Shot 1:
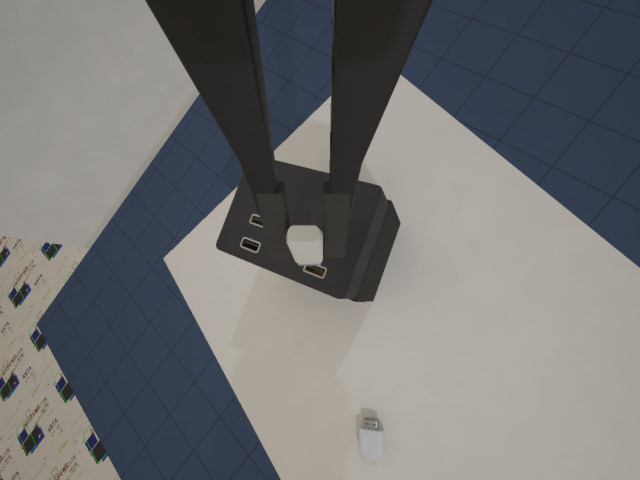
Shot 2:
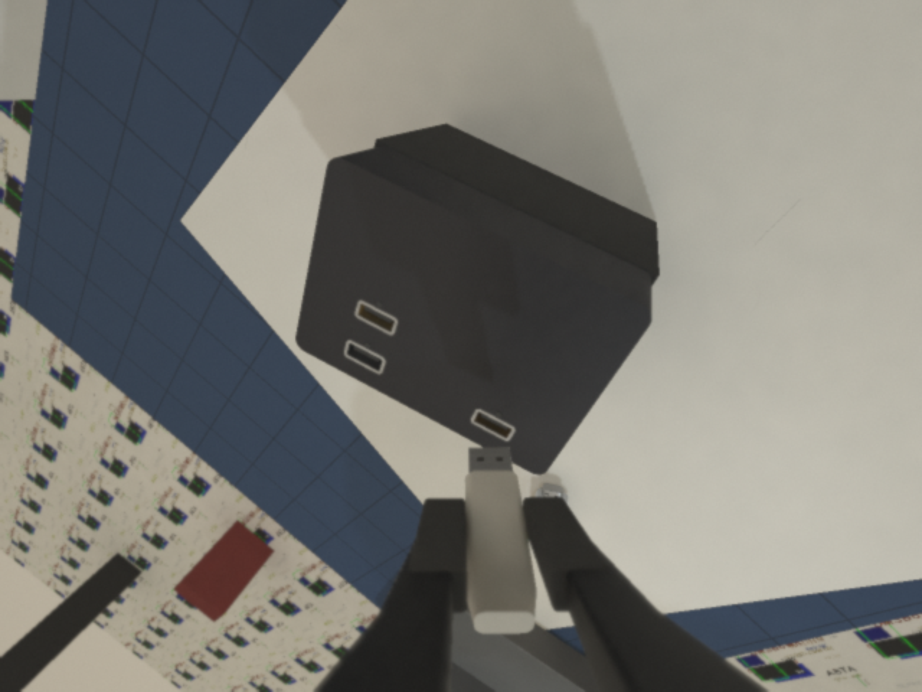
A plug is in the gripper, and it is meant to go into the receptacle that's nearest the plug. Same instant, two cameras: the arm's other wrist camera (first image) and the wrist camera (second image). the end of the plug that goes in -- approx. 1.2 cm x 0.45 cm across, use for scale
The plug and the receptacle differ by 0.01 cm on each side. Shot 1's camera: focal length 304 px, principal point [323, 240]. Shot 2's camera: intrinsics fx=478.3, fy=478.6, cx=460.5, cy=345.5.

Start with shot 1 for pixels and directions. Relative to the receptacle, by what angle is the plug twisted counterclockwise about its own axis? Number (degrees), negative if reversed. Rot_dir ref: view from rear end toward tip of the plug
22
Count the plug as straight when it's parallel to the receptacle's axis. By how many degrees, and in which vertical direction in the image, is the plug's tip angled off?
10° down
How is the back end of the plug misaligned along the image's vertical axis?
Tilted up
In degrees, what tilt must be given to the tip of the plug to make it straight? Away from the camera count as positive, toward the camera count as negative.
-17°
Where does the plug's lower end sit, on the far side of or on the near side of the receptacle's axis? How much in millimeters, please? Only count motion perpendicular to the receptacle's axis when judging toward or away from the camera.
2.4 mm to the near side
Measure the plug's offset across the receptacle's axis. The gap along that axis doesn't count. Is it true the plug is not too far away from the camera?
Yes
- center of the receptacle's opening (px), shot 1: [314, 269]
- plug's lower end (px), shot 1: [309, 261]
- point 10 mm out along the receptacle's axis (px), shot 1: [308, 268]
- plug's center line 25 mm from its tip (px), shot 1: [307, 250]
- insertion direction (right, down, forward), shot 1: [0.33, 0.18, 0.93]
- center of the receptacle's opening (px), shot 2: [492, 425]
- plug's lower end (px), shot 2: [488, 453]
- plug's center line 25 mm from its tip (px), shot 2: [494, 516]
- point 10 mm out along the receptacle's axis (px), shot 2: [483, 444]
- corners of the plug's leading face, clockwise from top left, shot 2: [468, 447], [509, 446], [509, 459], [468, 459]
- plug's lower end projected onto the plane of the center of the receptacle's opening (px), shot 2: [502, 420]
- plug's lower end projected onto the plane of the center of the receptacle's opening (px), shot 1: [320, 264]
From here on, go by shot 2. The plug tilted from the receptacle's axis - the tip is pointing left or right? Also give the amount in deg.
17 deg left
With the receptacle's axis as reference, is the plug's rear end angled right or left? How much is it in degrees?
17 deg right
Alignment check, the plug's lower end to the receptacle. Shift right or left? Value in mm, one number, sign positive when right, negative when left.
-2.3
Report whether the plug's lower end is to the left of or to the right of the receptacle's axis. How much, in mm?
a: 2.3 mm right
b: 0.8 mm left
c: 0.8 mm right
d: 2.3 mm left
a
